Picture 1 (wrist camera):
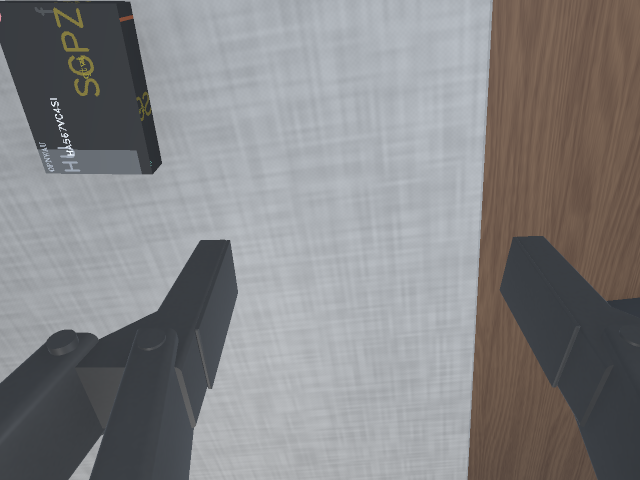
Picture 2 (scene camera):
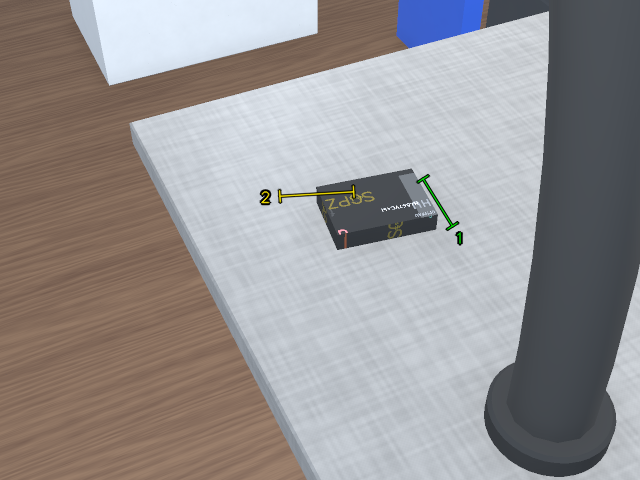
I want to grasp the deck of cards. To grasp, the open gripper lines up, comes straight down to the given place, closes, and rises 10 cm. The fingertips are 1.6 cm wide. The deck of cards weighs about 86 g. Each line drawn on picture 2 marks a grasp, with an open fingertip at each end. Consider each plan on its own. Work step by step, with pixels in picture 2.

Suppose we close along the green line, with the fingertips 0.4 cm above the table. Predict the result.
Open fingertips: (423, 178) and (452, 226)
Way in: clear.
Between the pads: nothing. They close 0.4 cm to the side of it.
Answer: The fingers miss it, and close on air.

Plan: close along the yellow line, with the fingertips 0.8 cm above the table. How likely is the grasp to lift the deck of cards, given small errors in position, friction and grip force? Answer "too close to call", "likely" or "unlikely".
Open fingertips: (279, 196) and (353, 191)
Way in: a finger hits the deck of cards at (353, 179).
Answer: unlikely
